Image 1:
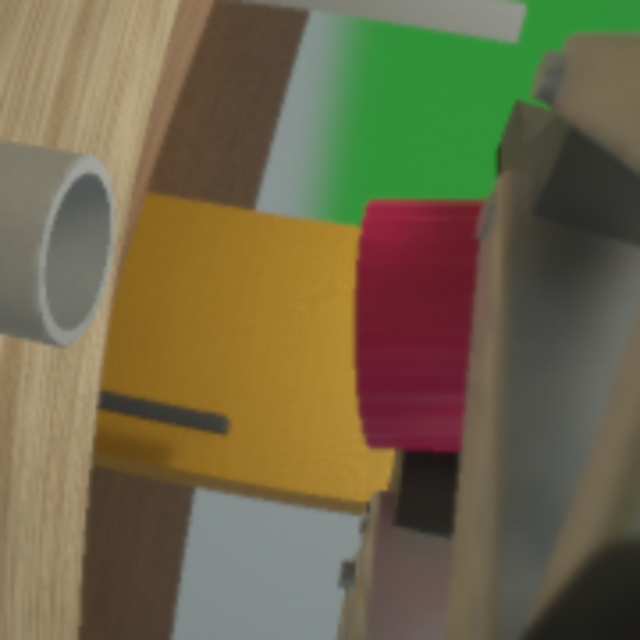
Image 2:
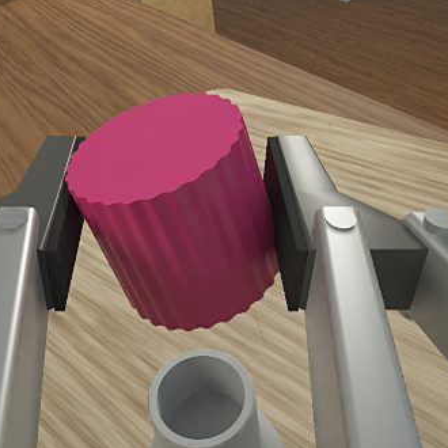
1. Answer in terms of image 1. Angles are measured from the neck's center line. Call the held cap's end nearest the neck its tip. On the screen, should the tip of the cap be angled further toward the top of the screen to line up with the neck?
Yes
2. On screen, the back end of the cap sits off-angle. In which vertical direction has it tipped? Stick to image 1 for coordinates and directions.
Up
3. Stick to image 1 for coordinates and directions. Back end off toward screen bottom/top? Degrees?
Toward screen top, 8°
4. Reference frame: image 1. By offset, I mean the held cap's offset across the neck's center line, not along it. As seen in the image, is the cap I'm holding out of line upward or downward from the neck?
downward
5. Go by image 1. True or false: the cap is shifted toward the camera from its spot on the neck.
False
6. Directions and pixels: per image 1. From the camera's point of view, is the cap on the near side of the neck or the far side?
The far side.
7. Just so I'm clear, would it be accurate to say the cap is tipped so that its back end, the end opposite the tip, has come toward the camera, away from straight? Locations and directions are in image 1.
Yes
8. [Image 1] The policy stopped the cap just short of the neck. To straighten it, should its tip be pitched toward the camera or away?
Its tip should be pitched toward the camera.
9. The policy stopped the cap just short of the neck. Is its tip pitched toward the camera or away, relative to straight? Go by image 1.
Its tip is pitched away from the camera.
